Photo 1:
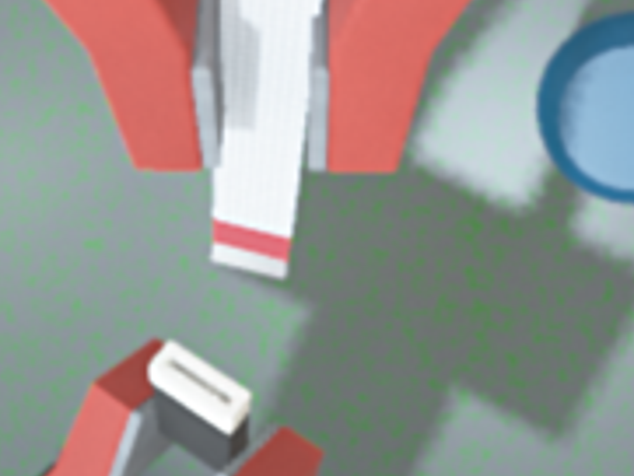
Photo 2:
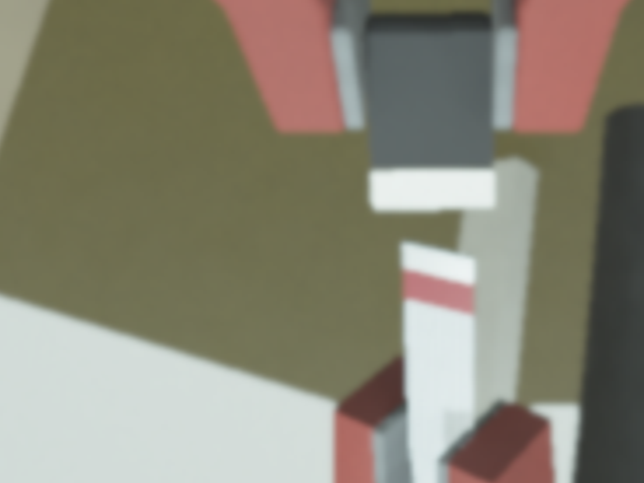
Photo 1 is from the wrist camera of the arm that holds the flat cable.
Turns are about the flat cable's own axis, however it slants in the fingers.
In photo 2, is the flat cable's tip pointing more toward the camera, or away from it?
Toward
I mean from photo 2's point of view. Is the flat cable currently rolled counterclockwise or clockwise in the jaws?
Counterclockwise
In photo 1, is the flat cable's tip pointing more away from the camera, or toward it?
Away
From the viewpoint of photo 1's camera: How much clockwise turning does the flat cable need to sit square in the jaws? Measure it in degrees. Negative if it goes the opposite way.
-14
